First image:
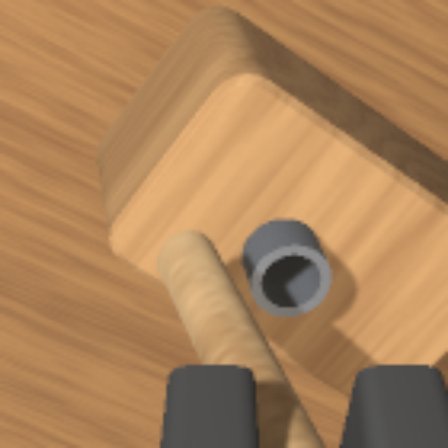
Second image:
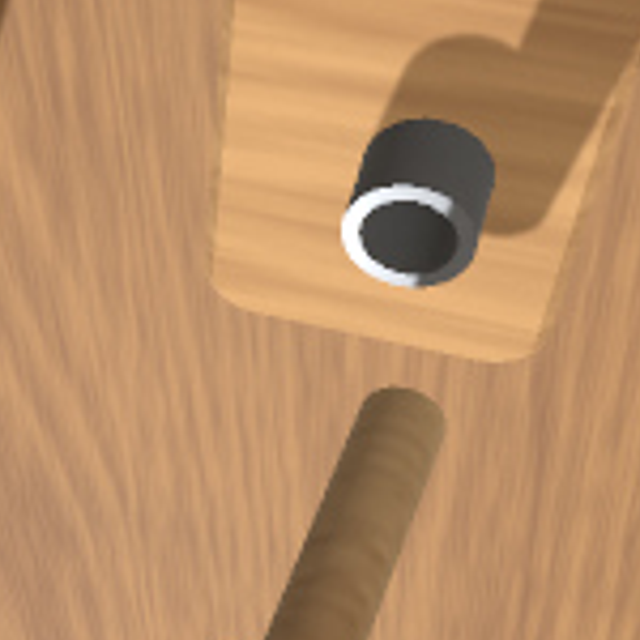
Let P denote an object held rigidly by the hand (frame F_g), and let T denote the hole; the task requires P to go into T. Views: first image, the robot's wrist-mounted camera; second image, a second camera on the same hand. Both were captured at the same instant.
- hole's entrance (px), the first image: (291, 281)
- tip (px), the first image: (186, 258)
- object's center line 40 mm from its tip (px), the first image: (273, 428)
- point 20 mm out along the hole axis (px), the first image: (319, 358)
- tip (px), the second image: (402, 420)
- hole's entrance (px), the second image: (408, 238)
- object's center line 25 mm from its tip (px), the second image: (322, 622)
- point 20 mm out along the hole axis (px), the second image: (355, 417)
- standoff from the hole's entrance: 5.3 mm
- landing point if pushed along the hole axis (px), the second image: (414, 377)
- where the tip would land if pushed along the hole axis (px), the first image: (181, 239)
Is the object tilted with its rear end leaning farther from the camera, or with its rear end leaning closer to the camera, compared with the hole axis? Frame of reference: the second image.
closer
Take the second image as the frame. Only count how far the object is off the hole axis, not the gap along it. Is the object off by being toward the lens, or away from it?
Away from the lens, 16.7 mm.
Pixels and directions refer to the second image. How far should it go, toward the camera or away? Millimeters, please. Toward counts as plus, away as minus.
+16.7 mm
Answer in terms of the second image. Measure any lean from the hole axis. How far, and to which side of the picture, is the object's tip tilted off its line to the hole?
4° to the right
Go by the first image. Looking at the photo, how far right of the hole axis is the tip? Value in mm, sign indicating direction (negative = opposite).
-12.6
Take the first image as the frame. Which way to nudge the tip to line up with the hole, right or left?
right
